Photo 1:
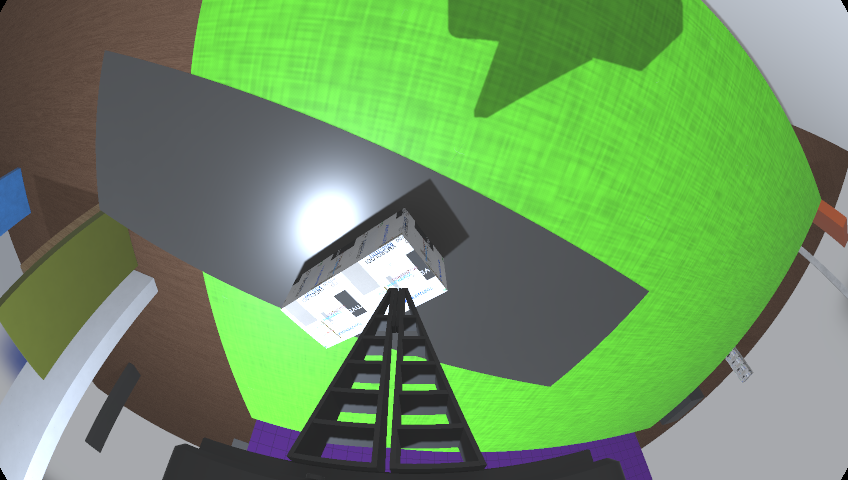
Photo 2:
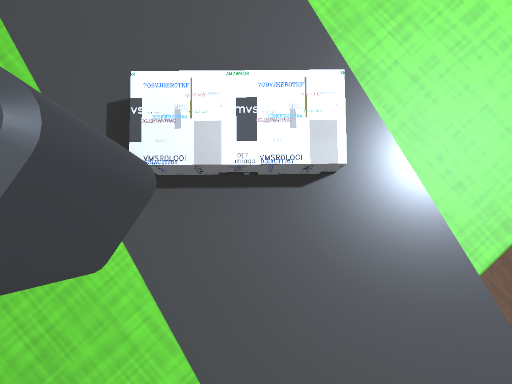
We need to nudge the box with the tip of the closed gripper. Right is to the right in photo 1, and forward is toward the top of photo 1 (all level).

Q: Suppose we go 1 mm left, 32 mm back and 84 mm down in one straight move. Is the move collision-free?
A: No
